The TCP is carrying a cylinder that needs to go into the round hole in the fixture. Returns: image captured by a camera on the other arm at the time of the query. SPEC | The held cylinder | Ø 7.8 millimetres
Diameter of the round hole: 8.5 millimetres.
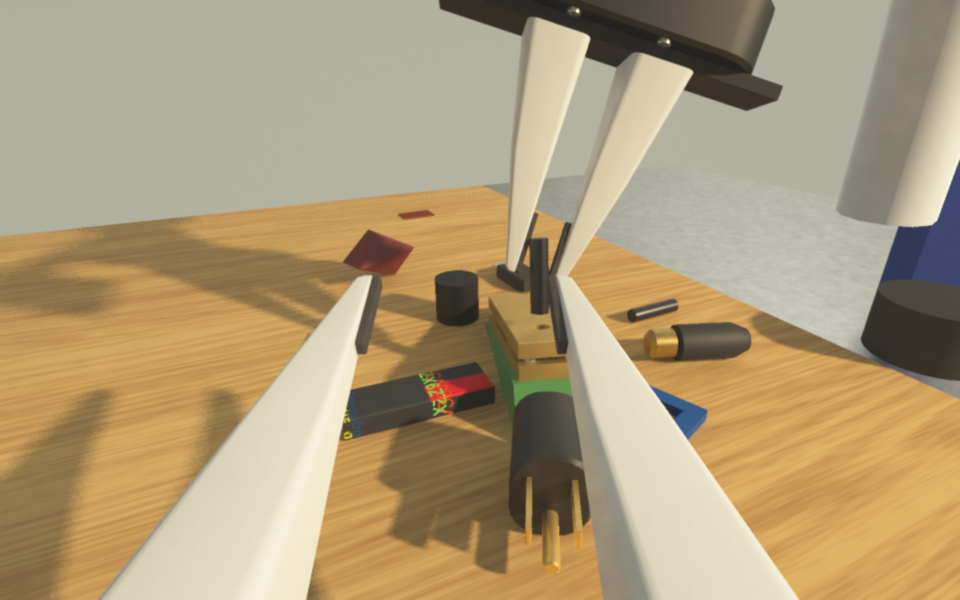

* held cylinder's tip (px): (539, 312)
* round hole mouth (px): (540, 326)
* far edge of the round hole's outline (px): (540, 324)
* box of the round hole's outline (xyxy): [529, 324, 550, 329]
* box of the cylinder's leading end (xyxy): [530, 310, 549, 314]
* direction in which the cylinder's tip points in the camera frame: [0.04, 0.98, 0.21]
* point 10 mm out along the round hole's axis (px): (539, 303)
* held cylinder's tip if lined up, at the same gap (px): (539, 312)
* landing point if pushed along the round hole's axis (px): (540, 326)
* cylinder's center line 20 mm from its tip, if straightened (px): (539, 264)
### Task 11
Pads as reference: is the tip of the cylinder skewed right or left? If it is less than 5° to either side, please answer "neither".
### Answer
right
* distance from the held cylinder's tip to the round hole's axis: 0.1 mm
